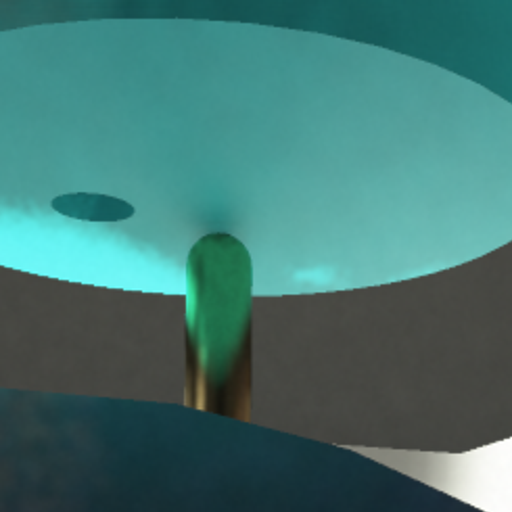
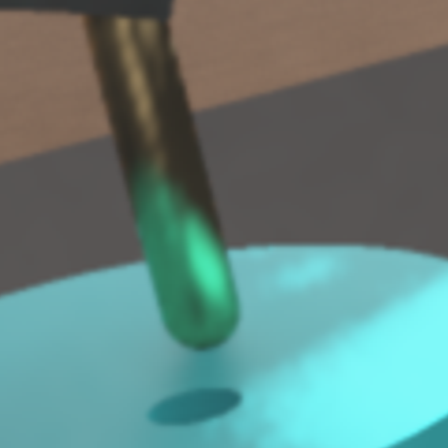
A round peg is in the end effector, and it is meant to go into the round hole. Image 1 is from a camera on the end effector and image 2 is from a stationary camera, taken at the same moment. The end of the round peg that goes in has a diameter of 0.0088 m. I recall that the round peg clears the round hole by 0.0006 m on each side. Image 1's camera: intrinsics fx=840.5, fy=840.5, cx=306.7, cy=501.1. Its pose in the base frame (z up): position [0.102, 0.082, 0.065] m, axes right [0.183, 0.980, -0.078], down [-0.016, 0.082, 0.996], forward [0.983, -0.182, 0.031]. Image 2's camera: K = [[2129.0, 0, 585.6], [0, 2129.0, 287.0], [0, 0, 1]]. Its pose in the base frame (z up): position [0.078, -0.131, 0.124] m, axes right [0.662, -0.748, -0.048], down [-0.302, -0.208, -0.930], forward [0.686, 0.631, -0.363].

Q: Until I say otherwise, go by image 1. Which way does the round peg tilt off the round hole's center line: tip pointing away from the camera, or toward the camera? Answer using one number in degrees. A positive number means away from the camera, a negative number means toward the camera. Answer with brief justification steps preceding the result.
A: If it were straight, the round peg would be seen about 72° from end-on
It's seen about 69° from end-on
Its tail end leans 72 - 69 = 3° toward the camera, so its tip points away from the camera
Final answer: 3
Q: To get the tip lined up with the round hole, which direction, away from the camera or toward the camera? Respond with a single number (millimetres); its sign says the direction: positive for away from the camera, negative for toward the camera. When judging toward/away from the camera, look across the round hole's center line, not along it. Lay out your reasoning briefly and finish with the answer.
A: Image 1: tip at [219, 235], round hole at [93, 208]
Image 2: tip at [210, 346], round hole at [194, 406]
Let g be the gap along the axis, d the offset away from image 1's camera, and s the offset to the right in image 1
s ≈ 15.9 mm
In image 1 it looks 2.1 mm out along the axis: 0.94 g + 0.33 d - 0.02 s = 2.1
In image 2 it looks 2.9 mm across the axis (right is positive): 0.97 d - 0.24 s = 2.9
Solving: g = 0.1 mm, d = 6.9 mm
Final answer: -6.9
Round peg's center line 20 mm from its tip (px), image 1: [218, 383]
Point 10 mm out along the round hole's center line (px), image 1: [93, 289]
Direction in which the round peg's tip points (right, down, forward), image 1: [0.00, -1.00, 0.07]
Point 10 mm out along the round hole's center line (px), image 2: [176, 315]
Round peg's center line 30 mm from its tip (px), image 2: [143, 88]
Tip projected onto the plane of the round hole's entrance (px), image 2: [210, 348]
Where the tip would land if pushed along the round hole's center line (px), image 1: [219, 233]
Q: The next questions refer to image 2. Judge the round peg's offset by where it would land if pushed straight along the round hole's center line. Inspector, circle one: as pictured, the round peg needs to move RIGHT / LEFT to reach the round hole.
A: Left
